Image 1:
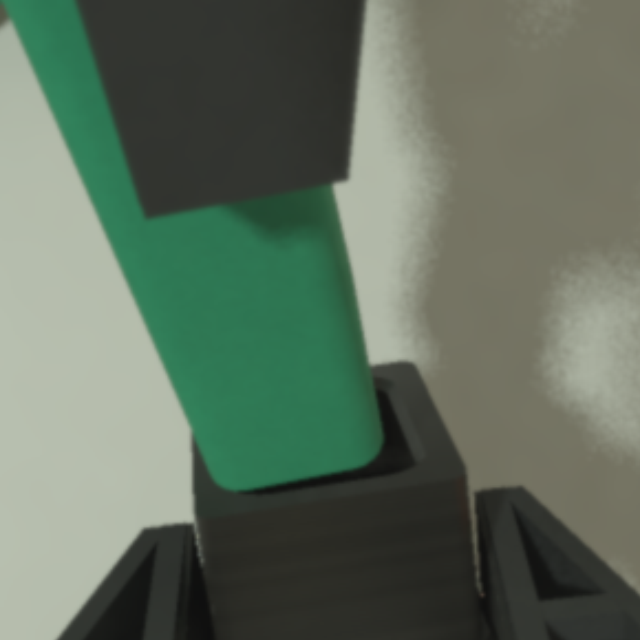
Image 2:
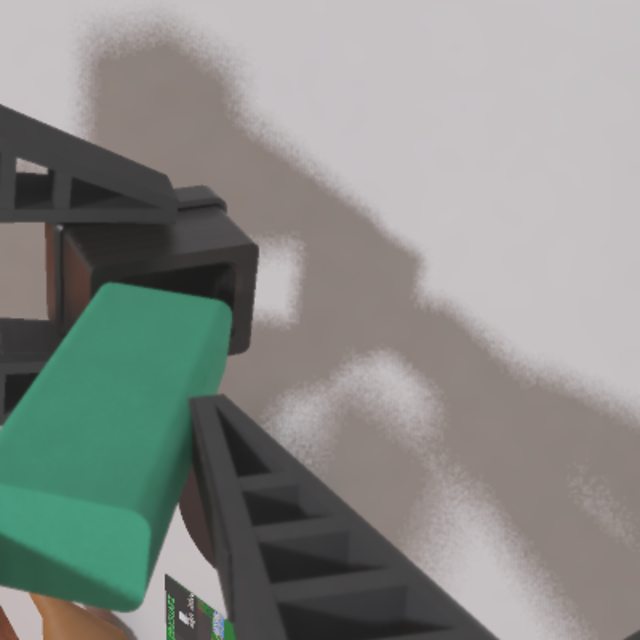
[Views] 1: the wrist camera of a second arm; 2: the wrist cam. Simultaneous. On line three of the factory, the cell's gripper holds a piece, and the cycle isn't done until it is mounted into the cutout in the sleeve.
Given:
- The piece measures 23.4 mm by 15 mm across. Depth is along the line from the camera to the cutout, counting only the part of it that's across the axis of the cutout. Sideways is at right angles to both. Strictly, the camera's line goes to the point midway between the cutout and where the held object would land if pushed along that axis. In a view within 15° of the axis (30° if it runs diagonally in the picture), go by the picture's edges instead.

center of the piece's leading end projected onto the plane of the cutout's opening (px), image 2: x=144, y=306
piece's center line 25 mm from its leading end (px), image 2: x=126, y=400
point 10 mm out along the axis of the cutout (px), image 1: x=302, y=330
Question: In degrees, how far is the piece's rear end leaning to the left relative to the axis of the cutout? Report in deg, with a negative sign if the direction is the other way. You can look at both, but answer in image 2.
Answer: 24.0
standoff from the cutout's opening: 0.87 cm
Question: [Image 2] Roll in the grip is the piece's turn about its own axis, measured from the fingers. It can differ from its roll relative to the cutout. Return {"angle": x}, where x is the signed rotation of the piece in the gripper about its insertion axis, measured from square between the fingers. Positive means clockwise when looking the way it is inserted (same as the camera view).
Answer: {"angle": 9.9}
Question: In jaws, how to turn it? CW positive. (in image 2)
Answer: -9.9°
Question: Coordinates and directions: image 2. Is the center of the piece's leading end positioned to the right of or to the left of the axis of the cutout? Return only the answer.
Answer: left
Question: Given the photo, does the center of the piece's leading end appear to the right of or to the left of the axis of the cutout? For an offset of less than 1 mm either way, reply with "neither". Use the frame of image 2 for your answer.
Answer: left
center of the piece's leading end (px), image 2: x=161, y=331
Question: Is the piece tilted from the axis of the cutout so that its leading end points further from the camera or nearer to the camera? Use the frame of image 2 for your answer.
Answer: further
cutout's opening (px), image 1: x=316, y=430
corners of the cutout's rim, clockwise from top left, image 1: x=227, y=399, x=382, y=375, x=420, y=466, x=236, y=495
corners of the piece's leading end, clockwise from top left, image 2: x=98, y=280, x=234, y=302, x=223, y=381, x=93, y=358
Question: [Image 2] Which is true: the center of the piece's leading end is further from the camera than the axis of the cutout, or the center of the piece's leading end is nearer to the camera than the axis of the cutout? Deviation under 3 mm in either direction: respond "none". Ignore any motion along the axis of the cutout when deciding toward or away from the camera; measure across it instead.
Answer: nearer
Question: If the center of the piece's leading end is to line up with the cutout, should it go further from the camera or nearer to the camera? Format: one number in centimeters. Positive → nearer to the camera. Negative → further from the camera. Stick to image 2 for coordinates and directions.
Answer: -0.52
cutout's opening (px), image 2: x=175, y=312
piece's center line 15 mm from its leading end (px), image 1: x=250, y=260
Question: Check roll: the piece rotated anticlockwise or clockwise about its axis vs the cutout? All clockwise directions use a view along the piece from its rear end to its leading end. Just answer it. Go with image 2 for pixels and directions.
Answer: clockwise
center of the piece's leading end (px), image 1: x=284, y=368
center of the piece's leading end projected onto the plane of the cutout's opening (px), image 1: x=297, y=457
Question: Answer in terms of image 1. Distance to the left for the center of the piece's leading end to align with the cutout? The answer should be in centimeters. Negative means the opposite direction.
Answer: -0.21
